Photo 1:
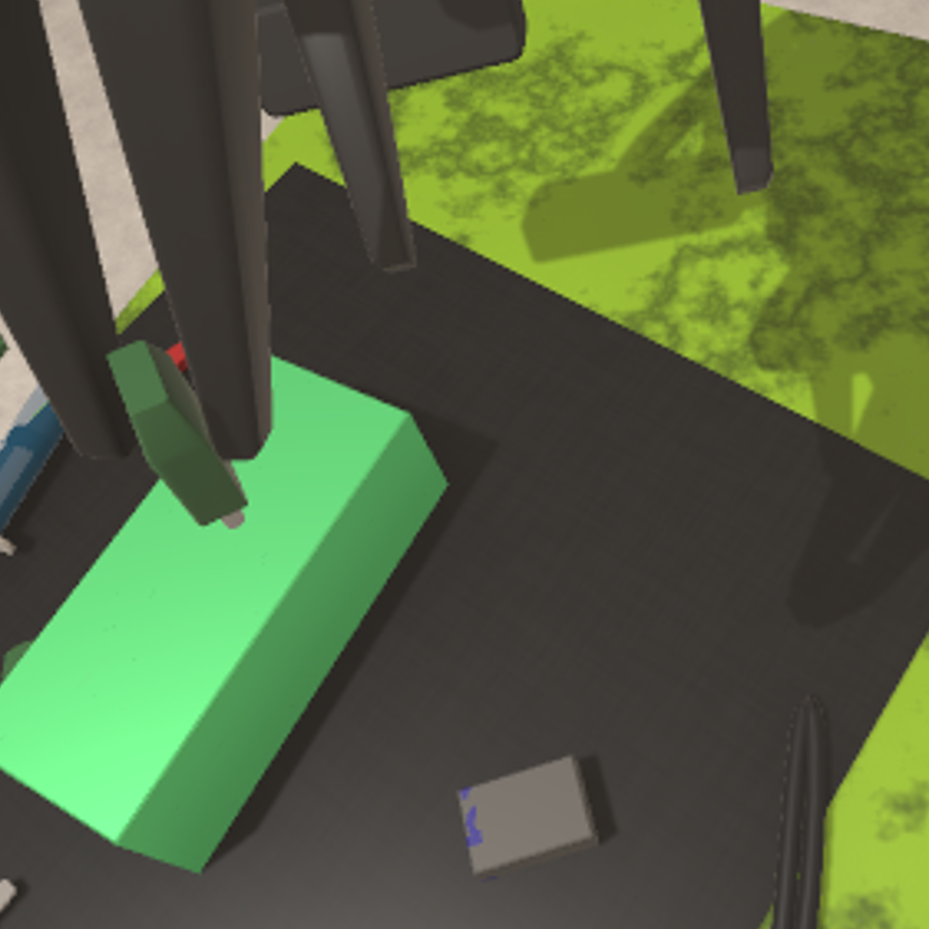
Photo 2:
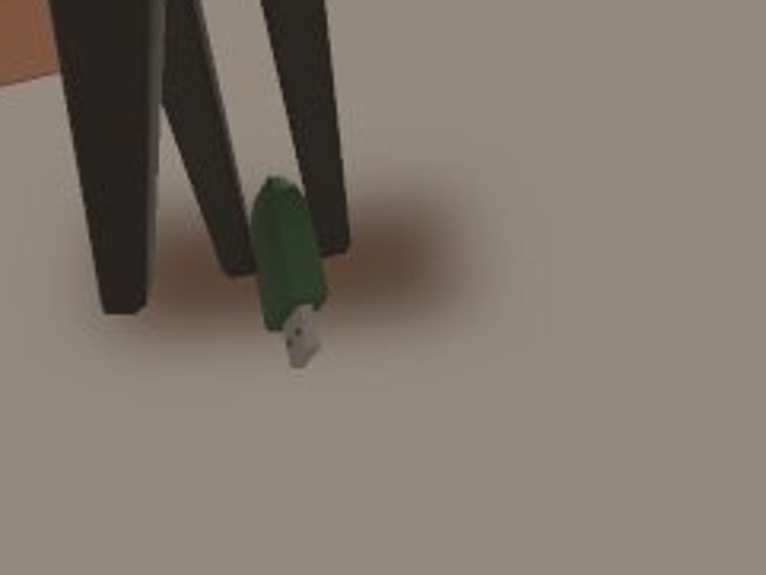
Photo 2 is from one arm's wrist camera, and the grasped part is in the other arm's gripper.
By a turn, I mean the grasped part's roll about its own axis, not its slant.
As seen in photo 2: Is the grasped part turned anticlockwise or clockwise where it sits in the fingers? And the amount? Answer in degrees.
Clockwise, 30°
